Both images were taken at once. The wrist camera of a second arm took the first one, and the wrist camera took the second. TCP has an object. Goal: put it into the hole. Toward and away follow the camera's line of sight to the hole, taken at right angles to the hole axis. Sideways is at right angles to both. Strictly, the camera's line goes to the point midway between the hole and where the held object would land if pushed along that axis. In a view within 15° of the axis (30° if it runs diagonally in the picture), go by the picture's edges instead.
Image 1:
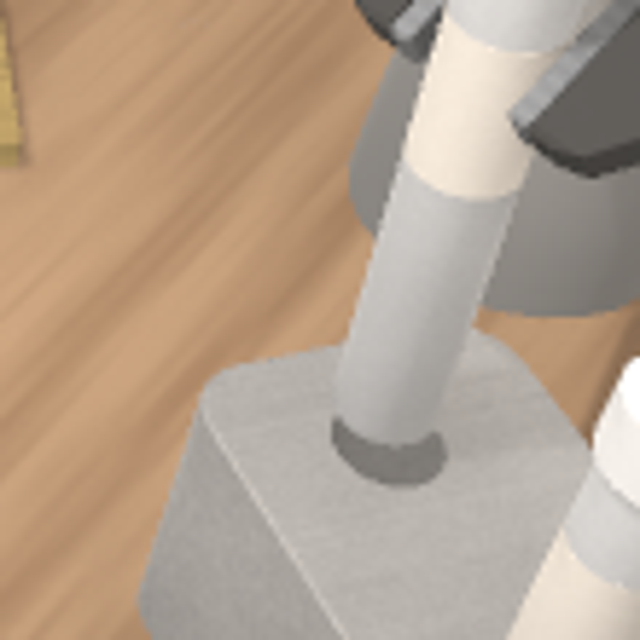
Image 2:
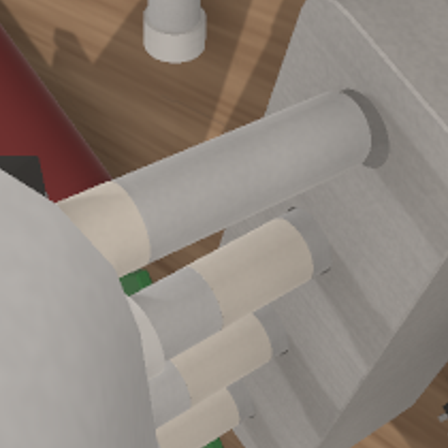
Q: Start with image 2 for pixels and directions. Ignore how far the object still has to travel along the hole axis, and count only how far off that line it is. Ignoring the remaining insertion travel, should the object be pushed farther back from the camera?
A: Yes.

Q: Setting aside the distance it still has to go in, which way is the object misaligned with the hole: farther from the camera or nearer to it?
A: Nearer

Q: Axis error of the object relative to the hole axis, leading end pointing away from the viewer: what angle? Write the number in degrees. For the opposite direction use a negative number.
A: +1

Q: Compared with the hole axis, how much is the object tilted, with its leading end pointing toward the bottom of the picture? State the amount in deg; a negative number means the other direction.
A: +3
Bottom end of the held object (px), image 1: (383, 410)
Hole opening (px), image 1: (388, 443)
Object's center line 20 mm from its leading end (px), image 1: (434, 253)
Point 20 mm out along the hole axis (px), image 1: (450, 292)
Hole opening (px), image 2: (360, 128)
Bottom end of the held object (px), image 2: (347, 126)
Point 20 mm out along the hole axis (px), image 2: (229, 195)
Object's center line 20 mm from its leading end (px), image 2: (209, 187)
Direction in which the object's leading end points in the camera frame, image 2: [0.78, -0.37, 0.51]
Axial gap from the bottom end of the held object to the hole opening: 3 mm
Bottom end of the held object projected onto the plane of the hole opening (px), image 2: (363, 118)
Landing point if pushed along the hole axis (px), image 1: (376, 428)
